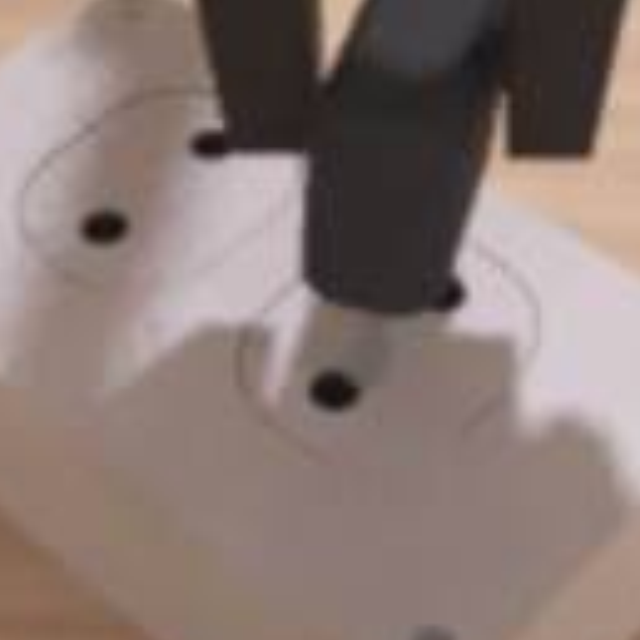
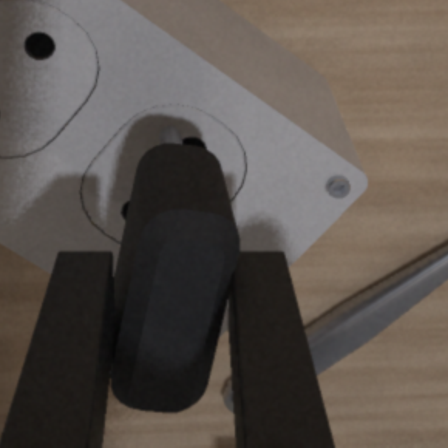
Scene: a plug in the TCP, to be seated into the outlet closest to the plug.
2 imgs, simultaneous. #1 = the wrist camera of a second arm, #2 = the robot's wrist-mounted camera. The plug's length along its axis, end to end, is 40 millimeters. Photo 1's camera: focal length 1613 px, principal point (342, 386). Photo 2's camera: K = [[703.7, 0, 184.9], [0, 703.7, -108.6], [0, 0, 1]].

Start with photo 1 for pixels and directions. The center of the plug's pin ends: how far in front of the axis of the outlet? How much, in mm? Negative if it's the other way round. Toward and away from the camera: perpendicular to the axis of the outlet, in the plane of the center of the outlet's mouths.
-2.0

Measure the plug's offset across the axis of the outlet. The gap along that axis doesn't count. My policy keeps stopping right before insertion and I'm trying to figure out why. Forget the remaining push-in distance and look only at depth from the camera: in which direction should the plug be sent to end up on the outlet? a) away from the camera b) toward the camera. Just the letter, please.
b

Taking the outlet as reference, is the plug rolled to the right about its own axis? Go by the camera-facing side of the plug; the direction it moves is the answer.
yes

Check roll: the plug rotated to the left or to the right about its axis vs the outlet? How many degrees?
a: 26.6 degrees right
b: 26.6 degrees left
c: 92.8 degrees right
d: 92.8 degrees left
a

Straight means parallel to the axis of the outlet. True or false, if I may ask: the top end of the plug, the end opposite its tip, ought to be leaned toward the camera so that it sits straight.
True

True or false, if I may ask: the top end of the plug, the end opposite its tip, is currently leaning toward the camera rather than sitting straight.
False

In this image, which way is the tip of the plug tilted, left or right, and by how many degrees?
Left, 4.3 degrees

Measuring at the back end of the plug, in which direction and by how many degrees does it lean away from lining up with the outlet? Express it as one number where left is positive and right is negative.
-4.3°

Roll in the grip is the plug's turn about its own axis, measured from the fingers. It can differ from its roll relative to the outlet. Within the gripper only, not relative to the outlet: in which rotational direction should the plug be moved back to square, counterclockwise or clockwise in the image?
Counterclockwise

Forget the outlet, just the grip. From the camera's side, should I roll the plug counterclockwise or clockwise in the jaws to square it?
counterclockwise
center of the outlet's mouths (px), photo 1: (389, 340)
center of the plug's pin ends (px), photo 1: (386, 319)
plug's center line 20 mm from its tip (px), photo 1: (402, 187)
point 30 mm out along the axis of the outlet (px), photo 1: (392, 153)
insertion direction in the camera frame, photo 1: [0.01, 0.61, 0.80]
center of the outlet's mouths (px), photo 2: (163, 181)
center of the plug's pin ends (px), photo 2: (160, 176)
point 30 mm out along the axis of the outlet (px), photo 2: (161, 299)
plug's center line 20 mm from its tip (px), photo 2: (167, 241)
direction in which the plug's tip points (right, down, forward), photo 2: [-0.09, -0.17, 0.98]
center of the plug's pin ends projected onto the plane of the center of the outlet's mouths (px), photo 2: (160, 172)
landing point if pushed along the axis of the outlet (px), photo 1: (386, 327)
